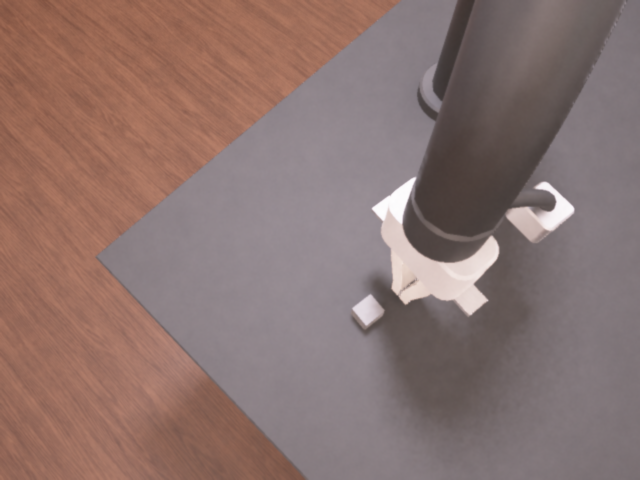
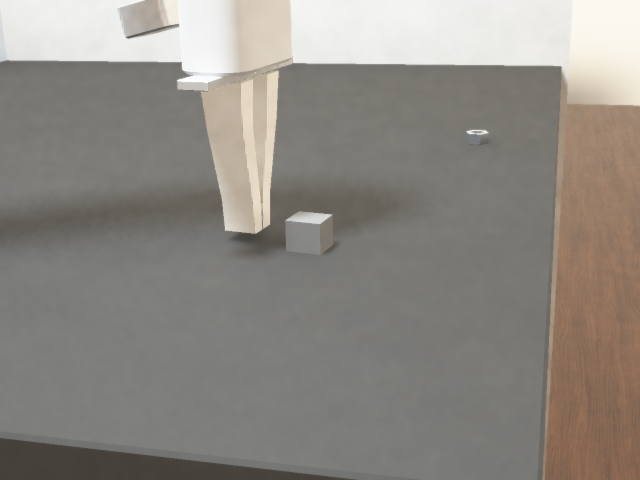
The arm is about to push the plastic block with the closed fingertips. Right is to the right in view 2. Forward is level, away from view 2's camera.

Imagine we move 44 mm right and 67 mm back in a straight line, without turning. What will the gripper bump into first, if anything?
The plastic block
